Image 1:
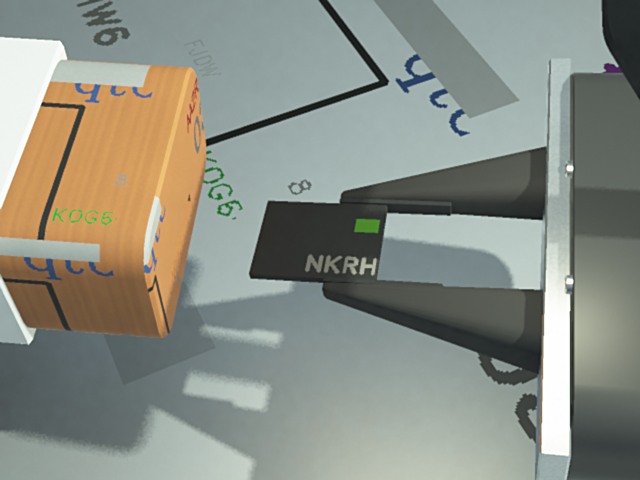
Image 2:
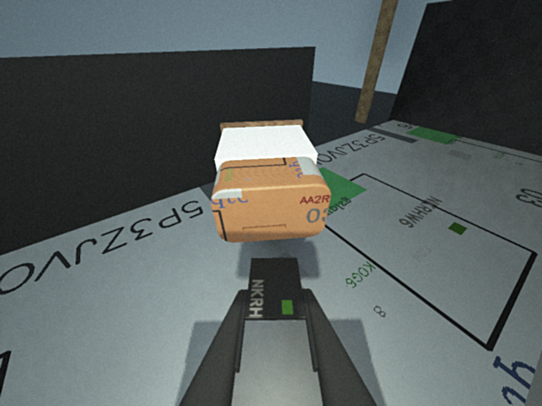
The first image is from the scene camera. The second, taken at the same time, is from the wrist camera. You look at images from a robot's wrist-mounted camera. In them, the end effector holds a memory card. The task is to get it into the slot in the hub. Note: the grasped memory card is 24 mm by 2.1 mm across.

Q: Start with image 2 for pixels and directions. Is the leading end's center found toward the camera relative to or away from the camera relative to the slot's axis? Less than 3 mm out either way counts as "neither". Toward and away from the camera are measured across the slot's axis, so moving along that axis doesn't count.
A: Away
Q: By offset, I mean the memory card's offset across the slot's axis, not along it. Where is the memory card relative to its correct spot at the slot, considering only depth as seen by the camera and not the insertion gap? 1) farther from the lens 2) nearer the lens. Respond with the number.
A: 1
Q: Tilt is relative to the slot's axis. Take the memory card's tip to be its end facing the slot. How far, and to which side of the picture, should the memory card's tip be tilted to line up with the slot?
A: 4.4° to the left
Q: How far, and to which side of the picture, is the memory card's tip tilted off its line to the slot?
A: 4.4° to the right
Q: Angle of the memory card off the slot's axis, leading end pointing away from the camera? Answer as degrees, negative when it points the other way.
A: 8.8
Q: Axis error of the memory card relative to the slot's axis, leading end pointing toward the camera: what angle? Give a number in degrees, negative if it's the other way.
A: -8.8
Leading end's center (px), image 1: (259, 238)
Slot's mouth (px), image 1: (181, 235)
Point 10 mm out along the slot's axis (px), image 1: (220, 238)
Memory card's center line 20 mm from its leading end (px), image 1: (334, 242)
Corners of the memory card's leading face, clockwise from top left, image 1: (267, 200), (269, 205), (249, 278), (248, 273)
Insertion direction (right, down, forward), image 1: [-1.00, -0.07, 0.04]
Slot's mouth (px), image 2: (264, 227)
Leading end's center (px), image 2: (274, 258)
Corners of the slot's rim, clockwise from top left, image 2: (242, 227), (285, 224), (285, 228), (242, 231)
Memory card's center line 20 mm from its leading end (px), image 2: (274, 292)
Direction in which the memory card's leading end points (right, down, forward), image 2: [0.00, -0.50, 0.87]
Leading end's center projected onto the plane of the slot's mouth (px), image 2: (271, 232)
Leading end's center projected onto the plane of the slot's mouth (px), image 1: (186, 233)
